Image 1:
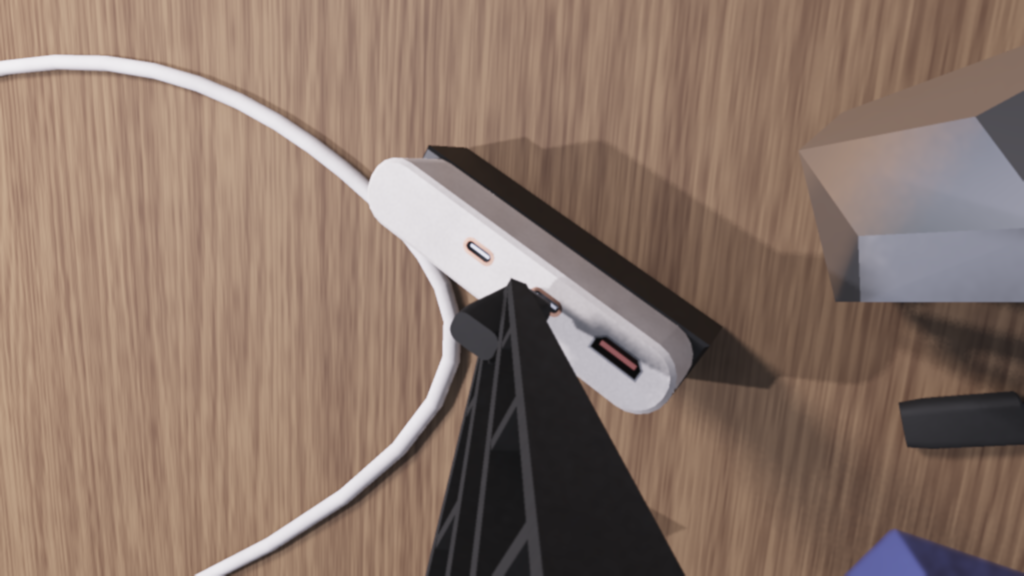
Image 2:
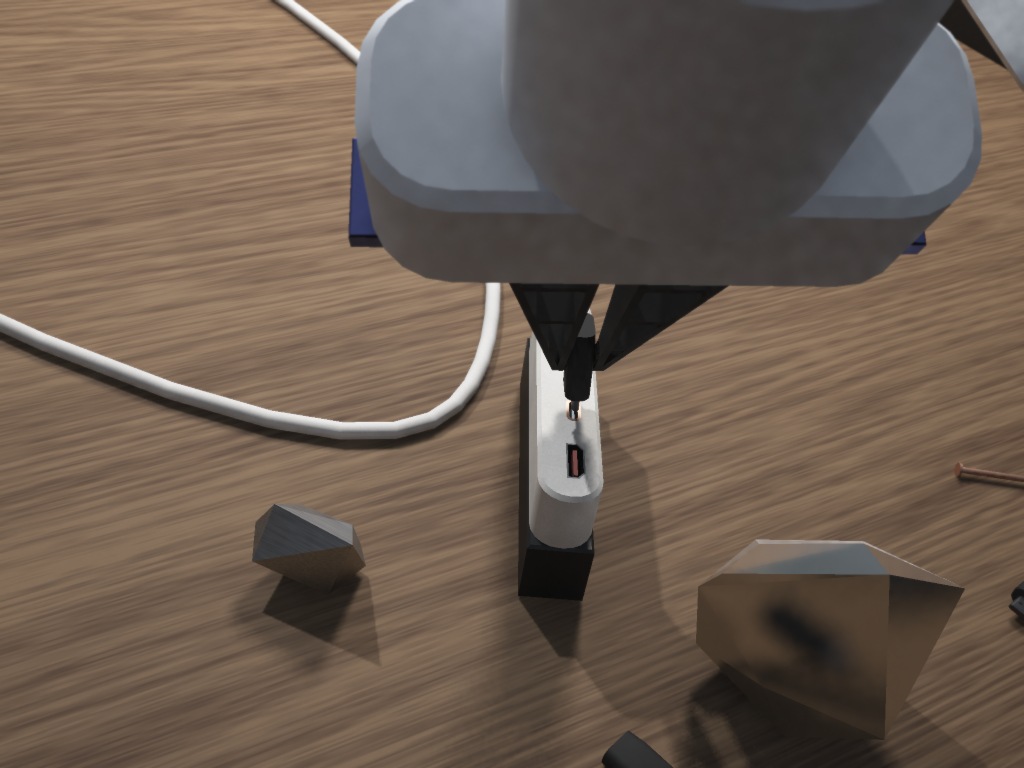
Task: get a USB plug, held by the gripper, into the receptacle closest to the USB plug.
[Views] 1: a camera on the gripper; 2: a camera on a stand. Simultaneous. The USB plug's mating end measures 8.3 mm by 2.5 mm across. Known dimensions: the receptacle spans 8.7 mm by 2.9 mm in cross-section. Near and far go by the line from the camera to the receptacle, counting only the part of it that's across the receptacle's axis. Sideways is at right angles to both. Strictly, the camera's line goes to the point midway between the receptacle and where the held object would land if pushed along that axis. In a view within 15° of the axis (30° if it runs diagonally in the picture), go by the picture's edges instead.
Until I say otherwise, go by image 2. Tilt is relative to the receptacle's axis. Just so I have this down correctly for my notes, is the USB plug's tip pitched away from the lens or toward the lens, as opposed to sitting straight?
Away
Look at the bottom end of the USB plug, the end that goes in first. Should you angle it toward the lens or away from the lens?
toward
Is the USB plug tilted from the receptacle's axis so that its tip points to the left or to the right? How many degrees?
4° right
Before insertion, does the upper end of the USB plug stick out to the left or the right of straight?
left
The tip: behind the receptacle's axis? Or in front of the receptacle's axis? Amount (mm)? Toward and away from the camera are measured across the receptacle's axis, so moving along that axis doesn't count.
1.8 mm behind
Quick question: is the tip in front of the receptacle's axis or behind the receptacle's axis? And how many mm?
1.8 mm behind
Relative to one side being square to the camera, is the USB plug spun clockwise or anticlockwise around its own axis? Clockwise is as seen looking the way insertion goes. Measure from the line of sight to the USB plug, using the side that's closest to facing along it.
Anticlockwise
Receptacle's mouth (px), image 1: [545, 301]
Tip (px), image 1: [538, 298]
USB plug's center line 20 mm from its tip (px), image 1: [503, 318]
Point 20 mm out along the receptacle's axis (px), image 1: [513, 316]
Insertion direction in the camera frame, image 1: [0.43, -0.16, 0.89]
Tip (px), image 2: [574, 403]
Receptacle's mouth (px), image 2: [573, 410]
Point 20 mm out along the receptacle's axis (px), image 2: [582, 366]
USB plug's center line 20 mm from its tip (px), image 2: [579, 359]
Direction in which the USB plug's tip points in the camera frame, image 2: [-0.04, 0.74, 0.68]
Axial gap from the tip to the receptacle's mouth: 1.5 mm
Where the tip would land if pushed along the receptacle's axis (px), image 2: [573, 406]
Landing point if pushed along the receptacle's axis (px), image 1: [540, 297]
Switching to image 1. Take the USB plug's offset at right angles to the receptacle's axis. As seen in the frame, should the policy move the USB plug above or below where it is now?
Below
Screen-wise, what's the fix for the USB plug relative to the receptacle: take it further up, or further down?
Take it further down on the screen.
